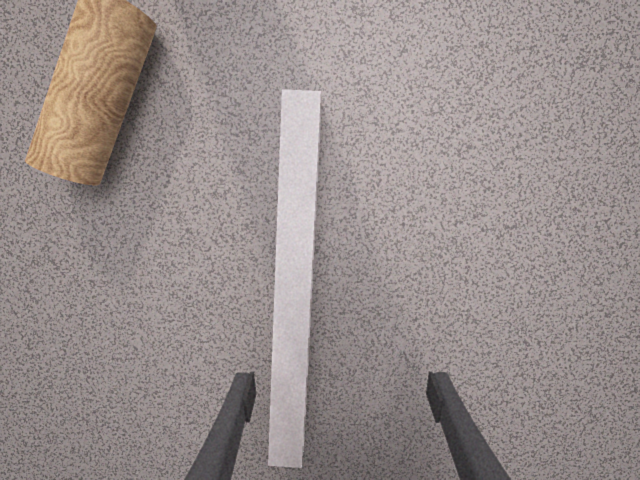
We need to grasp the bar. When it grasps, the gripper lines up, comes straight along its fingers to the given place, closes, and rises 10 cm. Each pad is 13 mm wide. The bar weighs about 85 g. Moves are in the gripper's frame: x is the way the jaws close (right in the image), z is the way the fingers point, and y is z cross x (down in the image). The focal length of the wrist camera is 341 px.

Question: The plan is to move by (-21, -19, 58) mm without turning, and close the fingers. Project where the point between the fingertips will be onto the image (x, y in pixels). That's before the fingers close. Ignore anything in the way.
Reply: (299, 279)

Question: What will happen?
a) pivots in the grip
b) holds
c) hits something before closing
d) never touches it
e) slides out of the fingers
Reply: b

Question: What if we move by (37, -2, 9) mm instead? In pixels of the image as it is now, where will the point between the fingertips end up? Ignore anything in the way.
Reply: (421, 363)

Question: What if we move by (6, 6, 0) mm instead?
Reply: (355, 392)

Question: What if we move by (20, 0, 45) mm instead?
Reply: (373, 319)

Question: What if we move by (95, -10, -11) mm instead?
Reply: (588, 384)

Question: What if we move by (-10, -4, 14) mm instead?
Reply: (317, 352)

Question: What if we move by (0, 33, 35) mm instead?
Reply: (337, 379)
